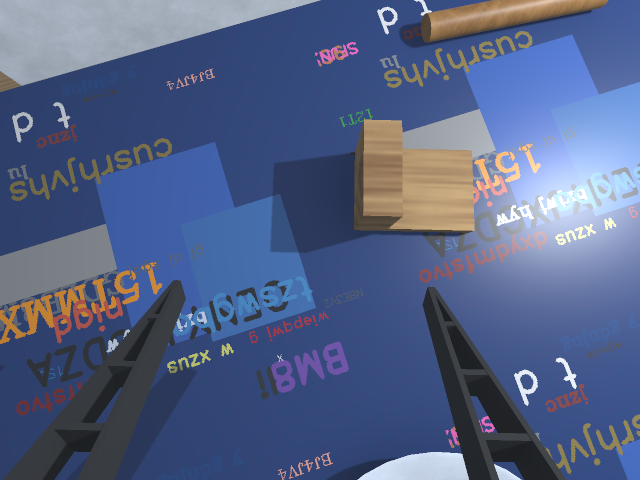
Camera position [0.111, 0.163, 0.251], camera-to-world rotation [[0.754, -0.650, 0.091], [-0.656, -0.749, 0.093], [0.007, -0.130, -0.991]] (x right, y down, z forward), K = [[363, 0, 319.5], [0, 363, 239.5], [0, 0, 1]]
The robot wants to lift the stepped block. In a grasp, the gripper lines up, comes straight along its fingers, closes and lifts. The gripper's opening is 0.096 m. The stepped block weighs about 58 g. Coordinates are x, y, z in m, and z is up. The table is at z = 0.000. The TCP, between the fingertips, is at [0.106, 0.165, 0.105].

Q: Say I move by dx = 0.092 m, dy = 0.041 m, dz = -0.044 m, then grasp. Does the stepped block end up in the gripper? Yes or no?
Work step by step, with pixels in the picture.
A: Open fingertips: [298, 122] and [472, 127]
Their height above the table: 0.062 m
Way in: clear.
Between the pads: nothing. They close 0.009 m to the side of it.
Answer: No

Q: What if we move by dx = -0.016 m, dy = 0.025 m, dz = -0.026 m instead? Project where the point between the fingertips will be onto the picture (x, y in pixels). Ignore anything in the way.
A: [245, 273]

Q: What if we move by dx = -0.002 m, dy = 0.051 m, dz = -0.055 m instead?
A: [245, 223]

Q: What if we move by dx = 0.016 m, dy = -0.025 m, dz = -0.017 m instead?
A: [369, 311]

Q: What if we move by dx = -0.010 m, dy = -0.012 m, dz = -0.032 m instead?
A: [308, 325]
